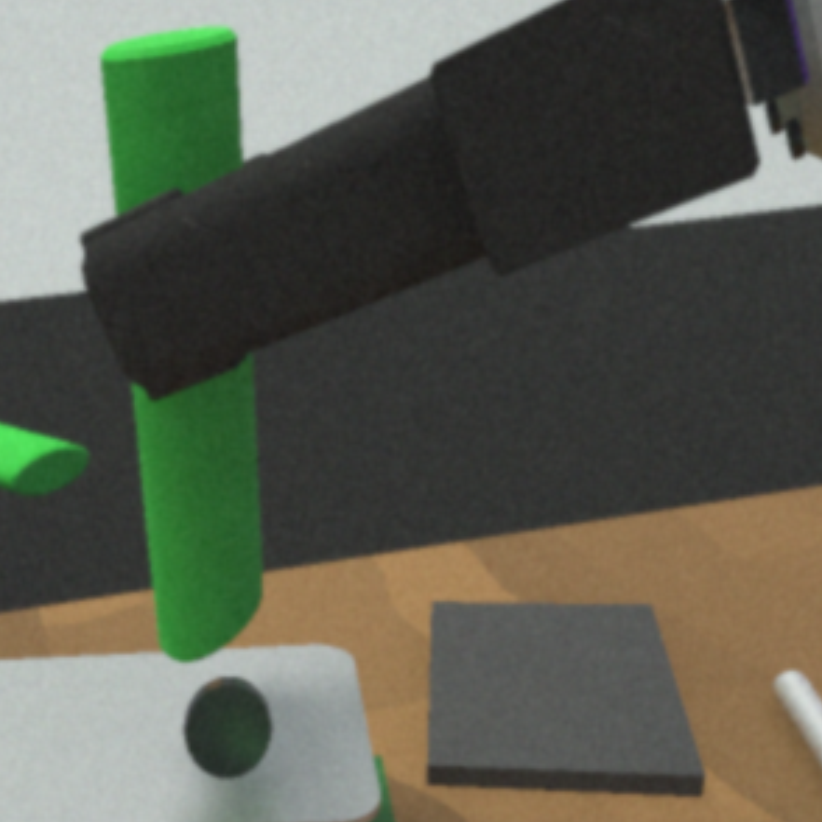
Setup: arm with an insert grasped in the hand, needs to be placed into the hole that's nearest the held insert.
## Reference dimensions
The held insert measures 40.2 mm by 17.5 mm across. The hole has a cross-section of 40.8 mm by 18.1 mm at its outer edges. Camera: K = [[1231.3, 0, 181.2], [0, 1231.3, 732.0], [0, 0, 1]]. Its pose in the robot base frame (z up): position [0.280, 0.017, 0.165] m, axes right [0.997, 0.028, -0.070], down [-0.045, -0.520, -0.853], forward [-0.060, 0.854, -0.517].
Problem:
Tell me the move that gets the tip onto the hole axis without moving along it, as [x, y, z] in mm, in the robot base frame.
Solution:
[1.7, -0.8, 0.0]
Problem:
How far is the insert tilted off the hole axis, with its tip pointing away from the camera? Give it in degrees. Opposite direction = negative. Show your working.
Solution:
If it were straight, the insert would be seen about 64° from end-on
It's seen about 63° from end-on
Its tail end leans 64 - 63 = 1° toward the camera, so its tip points away from the camera
=> 1
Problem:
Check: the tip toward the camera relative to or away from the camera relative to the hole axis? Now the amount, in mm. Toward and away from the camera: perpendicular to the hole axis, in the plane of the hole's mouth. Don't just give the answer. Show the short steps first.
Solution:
Tip at (212, 614), hole at (227, 724)
Gap along the axis ≈ 24.4 mm
Pushed straight in, it lands at (219, 722)
Its miss has a component of 2.1 px away from the camera
Scale that way ≈ 2.5 px/mm
Offset = 2.1 / 2.5 = 0.8 mm
=> Away, 0.8 mm
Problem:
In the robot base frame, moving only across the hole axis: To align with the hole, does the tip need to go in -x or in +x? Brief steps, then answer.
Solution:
Move right ≈ 1.7 mm, along [1.00, 0.03, 0.00]
Move away from the camera ≈ -0.8 mm, along [-0.03, 1.00, 0.00]
x: 1.7 × 1.0 + -0.8 × -0.03 = 1.7 mm
=> +x
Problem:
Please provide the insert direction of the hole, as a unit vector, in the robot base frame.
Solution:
[0.00, 0.00, -1.00]
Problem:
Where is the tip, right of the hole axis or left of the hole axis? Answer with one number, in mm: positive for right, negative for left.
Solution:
-1.7
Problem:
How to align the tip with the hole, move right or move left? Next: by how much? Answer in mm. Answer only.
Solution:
Right, 1.7 mm
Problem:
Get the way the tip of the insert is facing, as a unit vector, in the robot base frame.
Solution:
[0.01, 0.03, -1.00]
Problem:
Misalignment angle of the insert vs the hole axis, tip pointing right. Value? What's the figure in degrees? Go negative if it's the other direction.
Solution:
0
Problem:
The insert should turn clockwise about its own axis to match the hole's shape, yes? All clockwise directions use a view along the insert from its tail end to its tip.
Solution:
No
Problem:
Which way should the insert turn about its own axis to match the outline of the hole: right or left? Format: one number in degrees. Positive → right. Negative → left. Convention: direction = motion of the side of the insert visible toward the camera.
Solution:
17
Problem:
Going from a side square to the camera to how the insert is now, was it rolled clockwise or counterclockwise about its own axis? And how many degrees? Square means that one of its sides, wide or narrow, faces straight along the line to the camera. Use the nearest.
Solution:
Clockwise, 19°
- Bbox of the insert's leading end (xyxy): [164, 573, 258, 662]
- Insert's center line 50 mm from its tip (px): (193, 357)
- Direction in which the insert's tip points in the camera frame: [0.08, 0.84, 0.54]
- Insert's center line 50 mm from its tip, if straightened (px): (196, 355)
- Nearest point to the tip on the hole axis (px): (221, 616)
